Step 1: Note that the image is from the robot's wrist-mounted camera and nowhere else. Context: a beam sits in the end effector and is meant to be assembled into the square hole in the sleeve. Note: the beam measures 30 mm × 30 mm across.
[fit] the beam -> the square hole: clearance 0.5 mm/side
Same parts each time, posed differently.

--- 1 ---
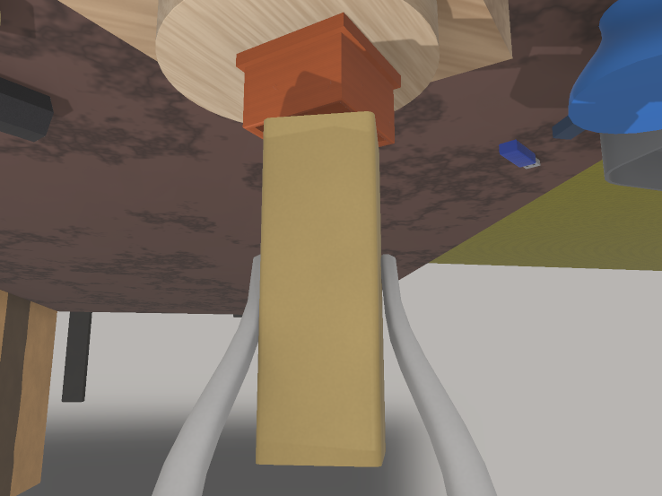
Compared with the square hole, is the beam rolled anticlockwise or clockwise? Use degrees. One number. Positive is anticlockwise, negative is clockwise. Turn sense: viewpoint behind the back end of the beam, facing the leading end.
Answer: -23.5

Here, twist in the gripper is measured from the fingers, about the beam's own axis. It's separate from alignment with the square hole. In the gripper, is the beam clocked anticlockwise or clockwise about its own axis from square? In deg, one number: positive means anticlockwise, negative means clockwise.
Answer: 8.2

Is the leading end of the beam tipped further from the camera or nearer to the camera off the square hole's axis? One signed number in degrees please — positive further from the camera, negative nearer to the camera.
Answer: 0.0

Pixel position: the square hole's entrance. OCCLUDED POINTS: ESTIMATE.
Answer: (321, 136)

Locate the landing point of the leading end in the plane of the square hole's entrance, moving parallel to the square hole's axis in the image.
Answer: (325, 111)

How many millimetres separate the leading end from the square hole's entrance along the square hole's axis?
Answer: 8.5 mm

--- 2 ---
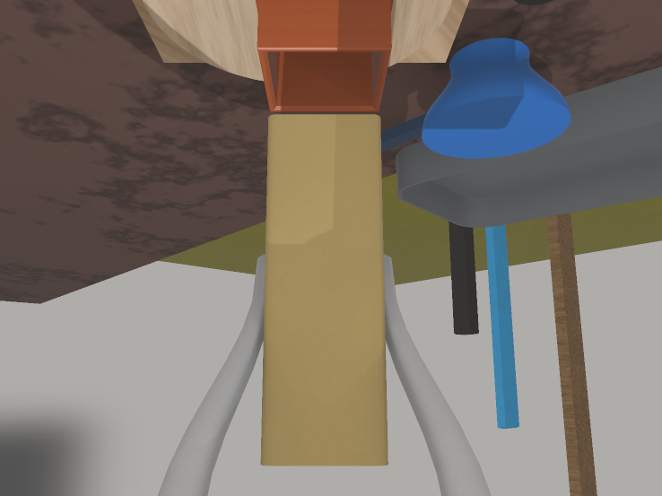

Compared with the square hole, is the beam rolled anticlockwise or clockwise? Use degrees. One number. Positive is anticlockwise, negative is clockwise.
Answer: 0.0

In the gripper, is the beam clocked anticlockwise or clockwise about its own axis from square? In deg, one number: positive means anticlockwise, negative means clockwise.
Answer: 0.0

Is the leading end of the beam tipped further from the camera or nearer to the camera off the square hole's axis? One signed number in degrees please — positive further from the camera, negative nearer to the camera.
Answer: 0.0

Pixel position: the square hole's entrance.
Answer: (324, 83)

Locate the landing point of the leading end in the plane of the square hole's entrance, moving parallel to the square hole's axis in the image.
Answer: (324, 83)

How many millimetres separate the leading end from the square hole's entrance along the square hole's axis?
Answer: 17.3 mm

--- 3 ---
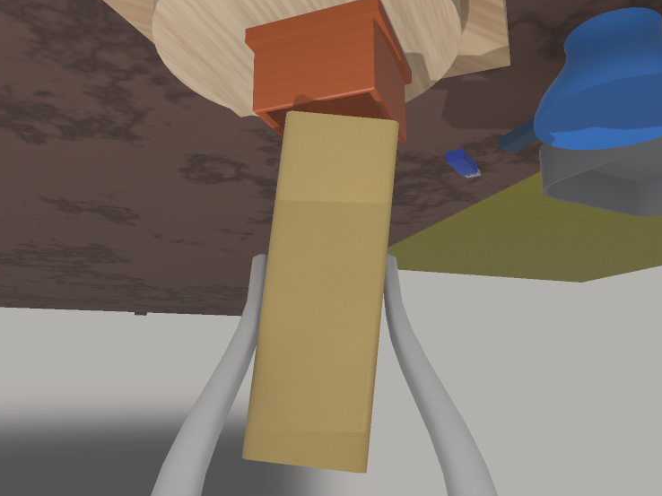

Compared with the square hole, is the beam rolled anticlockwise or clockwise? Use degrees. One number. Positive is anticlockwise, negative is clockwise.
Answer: -20.1

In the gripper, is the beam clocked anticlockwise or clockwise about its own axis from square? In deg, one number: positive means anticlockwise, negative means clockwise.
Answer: 1.5

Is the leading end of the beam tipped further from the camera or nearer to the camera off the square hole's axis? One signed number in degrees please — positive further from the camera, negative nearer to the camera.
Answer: -2.1

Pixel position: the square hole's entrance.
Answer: (334, 127)

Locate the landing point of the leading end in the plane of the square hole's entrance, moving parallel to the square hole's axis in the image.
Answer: (342, 119)

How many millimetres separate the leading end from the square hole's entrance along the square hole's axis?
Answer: 5.8 mm

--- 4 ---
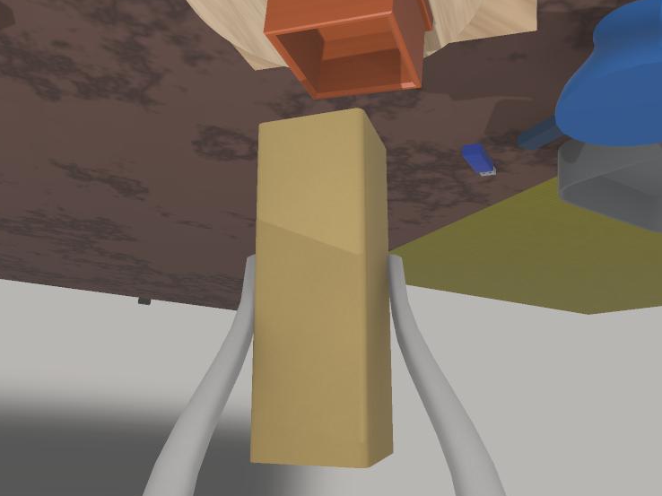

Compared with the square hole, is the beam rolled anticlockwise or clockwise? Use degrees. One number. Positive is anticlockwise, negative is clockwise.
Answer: -2.4

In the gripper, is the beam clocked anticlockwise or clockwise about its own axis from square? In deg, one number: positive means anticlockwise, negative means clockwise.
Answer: 18.8

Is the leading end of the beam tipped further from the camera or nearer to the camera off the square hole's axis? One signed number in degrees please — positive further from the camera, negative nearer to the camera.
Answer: -0.9

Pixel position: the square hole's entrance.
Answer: (346, 62)

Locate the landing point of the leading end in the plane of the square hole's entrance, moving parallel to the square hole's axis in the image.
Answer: (331, 73)

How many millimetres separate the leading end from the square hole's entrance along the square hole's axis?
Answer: 20.9 mm

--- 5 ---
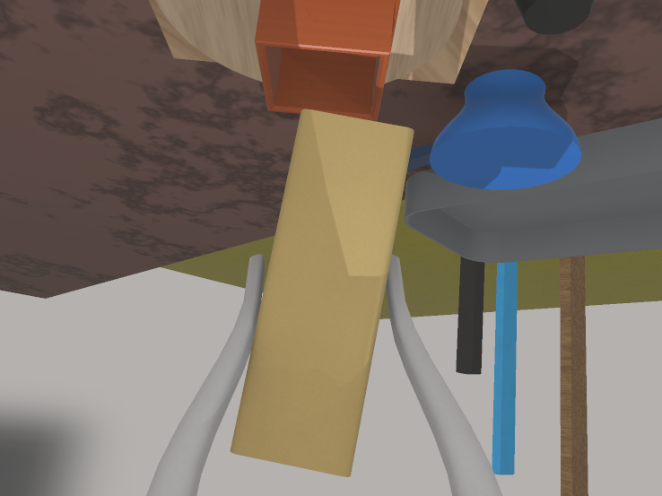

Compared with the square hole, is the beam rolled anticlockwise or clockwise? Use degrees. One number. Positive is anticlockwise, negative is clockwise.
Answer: 0.0

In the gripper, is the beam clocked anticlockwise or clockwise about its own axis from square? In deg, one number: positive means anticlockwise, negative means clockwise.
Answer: 1.0

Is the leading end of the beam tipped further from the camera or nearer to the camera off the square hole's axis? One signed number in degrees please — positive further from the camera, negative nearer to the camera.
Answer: -8.0

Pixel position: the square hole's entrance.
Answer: (322, 85)

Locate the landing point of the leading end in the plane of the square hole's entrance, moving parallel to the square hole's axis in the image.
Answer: (360, 87)

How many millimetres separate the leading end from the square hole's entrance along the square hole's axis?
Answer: 16.1 mm
